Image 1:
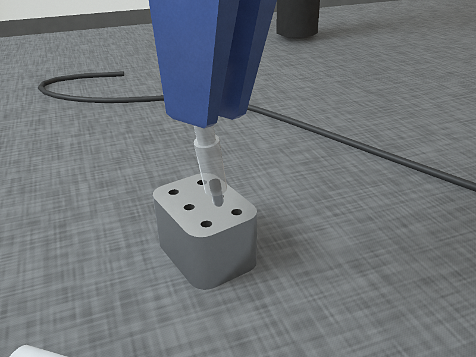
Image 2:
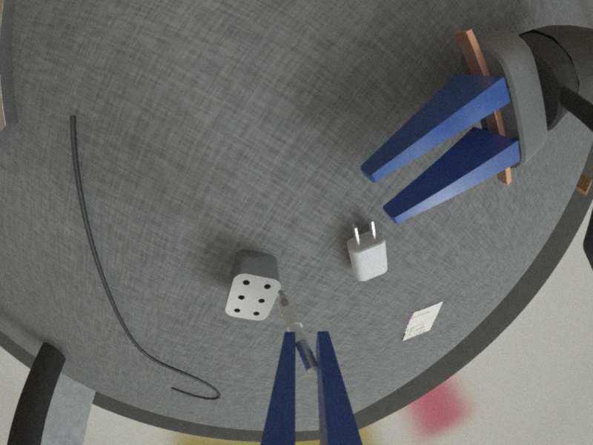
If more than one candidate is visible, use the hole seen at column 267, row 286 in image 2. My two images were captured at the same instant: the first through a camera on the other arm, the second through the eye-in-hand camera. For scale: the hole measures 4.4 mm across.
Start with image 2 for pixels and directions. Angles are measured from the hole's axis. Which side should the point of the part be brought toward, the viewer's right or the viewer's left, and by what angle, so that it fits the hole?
The viewer's right, 9°
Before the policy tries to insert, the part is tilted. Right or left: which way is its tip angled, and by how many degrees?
Left, 9 degrees
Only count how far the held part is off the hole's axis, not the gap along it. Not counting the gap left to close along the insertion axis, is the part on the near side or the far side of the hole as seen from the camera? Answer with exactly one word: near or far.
near
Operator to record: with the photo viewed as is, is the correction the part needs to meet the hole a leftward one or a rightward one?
Leftward
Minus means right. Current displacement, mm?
-7.2 mm
